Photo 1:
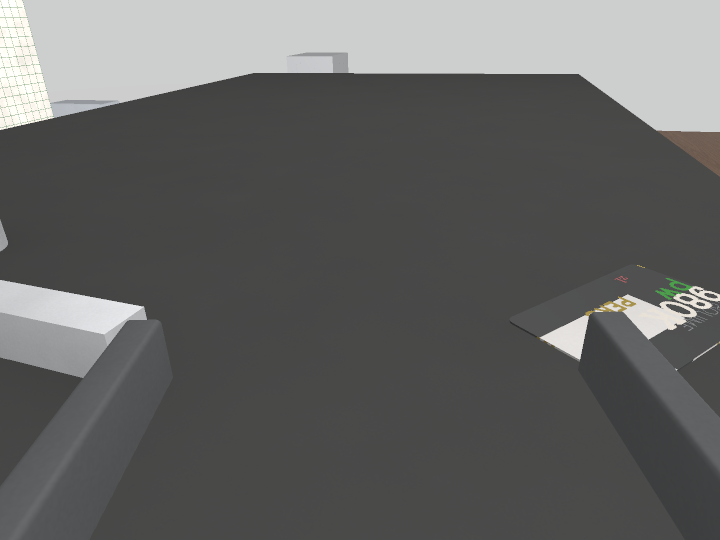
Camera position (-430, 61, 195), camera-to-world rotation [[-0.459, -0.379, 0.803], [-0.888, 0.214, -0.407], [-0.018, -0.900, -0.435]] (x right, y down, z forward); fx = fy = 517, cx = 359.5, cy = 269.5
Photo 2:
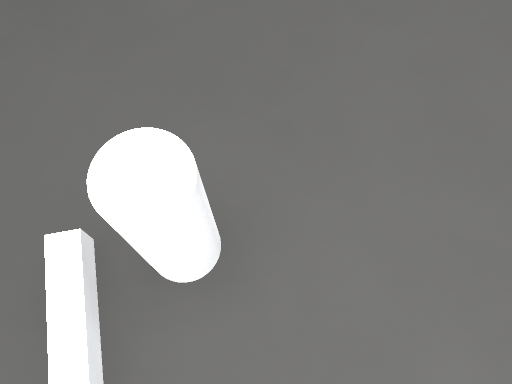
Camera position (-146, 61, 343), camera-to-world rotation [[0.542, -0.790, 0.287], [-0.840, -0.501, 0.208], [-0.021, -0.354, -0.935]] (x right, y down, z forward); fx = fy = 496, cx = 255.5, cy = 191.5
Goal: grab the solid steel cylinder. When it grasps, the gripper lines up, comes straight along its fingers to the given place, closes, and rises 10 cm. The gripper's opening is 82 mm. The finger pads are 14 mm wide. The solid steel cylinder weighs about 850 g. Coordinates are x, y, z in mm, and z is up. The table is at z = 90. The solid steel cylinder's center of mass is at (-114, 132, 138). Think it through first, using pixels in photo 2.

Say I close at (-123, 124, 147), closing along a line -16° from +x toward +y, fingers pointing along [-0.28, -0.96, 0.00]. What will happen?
Open fingertips: (84, 307) and (243, 179)
Their height above the table: 57 mm
Way in: clear.
The fingers overlap it by 30 mm from their tips.
Width at the pads: 37 mm
Once gripped, the pads press on it head-on.
Weight: about 850 g
Center of mass: (167, 218)
The pads can hold that.
Answer: It's held firmly, and lifts cleanly.
